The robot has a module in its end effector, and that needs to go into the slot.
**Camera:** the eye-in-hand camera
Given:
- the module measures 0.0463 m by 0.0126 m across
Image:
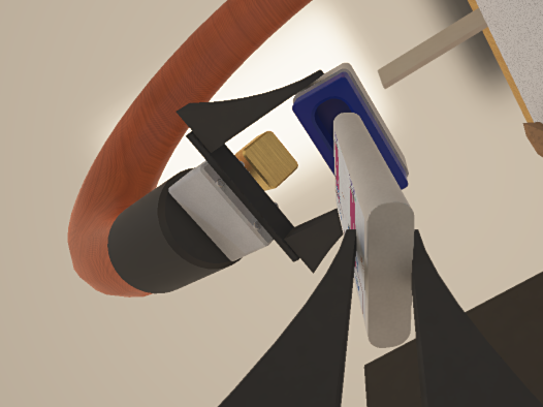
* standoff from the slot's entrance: 18.3 mm
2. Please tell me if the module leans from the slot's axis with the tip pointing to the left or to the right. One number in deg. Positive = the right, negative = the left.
-9
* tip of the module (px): (348, 162)
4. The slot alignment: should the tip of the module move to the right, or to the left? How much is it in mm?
right, 1.1 mm
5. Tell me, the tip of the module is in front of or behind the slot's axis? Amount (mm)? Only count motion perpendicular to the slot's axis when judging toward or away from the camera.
behind, 1.3 mm
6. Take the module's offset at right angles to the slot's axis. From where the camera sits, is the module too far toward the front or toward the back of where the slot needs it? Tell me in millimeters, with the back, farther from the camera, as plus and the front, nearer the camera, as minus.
+1.3 mm
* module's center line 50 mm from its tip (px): (365, 210)
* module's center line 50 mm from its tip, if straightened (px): (344, 209)
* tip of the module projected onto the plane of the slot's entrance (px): (349, 150)
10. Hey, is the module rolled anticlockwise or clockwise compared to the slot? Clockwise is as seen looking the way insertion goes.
clockwise
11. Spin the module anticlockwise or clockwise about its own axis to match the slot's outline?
anticlockwise
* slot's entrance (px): (351, 147)
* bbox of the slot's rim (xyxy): [314, 99, 387, 192]
